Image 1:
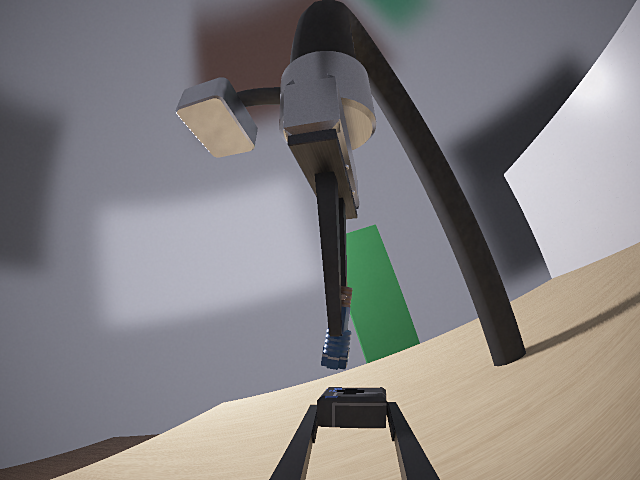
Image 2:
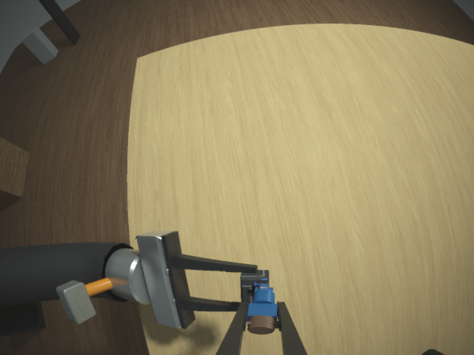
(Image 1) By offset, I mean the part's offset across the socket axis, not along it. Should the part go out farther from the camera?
No

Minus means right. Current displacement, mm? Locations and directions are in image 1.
8.7 mm

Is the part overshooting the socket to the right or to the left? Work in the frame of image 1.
left

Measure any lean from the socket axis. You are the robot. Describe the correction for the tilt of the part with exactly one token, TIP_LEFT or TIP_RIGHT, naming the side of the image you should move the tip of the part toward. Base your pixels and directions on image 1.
TIP_RIGHT

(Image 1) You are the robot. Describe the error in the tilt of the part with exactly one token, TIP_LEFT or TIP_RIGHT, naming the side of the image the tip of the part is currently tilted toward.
TIP_LEFT

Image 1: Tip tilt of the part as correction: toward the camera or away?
As correction, the tip should be tilted 4° toward the camera.

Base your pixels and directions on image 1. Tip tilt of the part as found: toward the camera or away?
As found, the tip is tilted 4° away from the camera.

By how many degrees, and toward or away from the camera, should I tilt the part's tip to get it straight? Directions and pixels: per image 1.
4 degrees, toward the camera.
